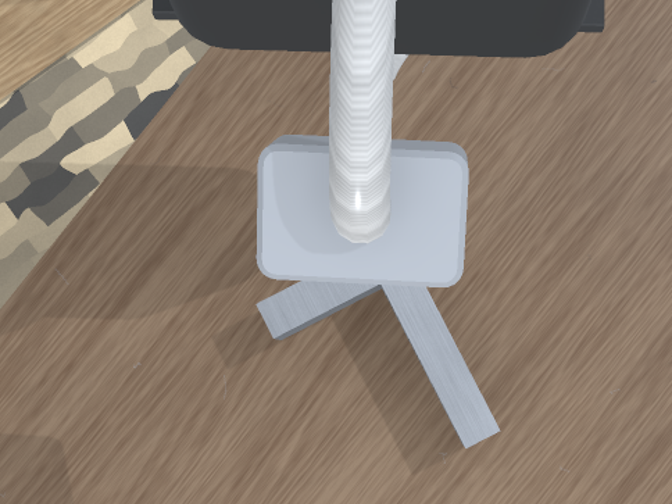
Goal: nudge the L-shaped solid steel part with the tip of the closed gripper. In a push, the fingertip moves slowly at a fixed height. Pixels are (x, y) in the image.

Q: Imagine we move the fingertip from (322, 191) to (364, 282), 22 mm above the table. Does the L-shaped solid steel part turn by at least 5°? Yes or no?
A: No
